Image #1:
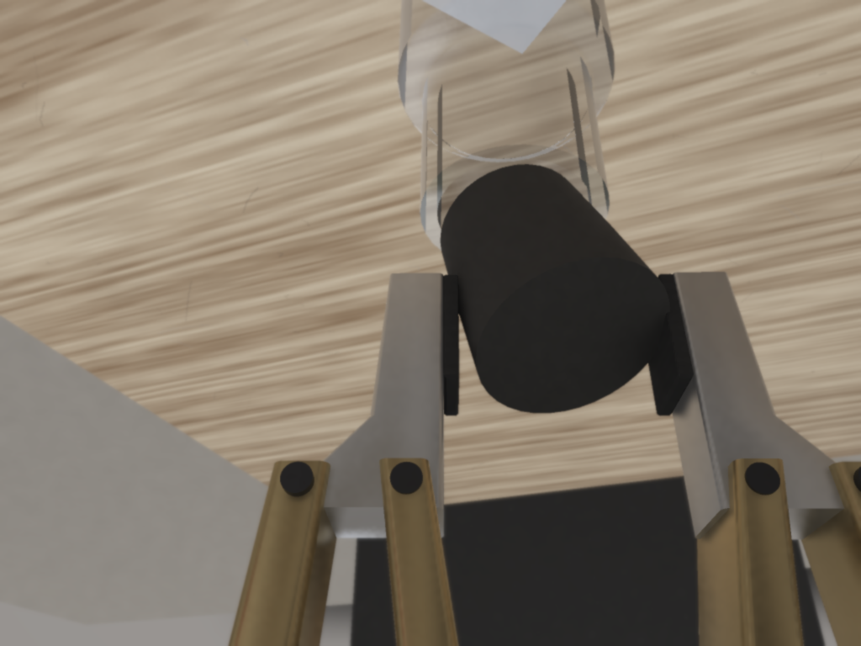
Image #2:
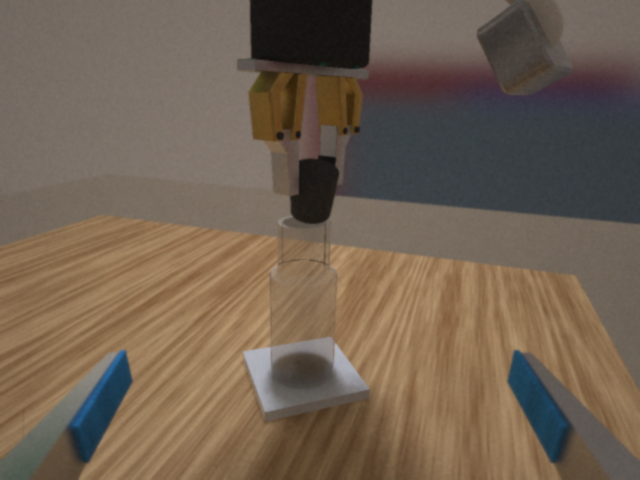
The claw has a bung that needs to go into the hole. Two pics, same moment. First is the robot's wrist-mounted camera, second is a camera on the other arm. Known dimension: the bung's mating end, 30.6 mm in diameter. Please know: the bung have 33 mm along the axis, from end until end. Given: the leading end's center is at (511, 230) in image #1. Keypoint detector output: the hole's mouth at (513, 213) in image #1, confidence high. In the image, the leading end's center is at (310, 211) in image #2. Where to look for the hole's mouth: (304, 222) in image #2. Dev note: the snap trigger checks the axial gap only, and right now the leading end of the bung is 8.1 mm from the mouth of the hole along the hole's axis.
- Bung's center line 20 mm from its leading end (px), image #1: (546, 293)
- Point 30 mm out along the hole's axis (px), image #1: (522, 340)
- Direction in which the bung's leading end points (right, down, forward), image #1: [-0.22, -0.63, 0.74]
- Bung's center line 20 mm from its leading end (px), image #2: (312, 187)
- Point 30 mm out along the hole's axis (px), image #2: (304, 180)
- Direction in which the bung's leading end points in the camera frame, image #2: [-0.09, 0.77, 0.63]
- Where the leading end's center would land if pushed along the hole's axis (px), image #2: (310, 223)
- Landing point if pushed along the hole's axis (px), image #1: (509, 198)

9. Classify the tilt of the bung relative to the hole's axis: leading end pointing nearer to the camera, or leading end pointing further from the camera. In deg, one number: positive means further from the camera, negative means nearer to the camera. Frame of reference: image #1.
15

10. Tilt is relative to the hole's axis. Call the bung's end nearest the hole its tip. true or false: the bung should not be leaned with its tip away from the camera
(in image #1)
true

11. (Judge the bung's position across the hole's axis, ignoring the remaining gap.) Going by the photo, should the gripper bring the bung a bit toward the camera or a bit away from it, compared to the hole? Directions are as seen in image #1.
A bit away from the camera, 4.7 mm.

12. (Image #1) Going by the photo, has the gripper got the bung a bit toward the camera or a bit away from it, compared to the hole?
A bit toward the camera, 4.7 mm.

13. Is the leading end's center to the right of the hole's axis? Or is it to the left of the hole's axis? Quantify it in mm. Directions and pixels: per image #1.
0.7 mm left

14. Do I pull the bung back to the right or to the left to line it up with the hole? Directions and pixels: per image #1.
right

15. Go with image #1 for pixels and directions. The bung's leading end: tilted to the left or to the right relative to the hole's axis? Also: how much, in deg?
16 degrees left
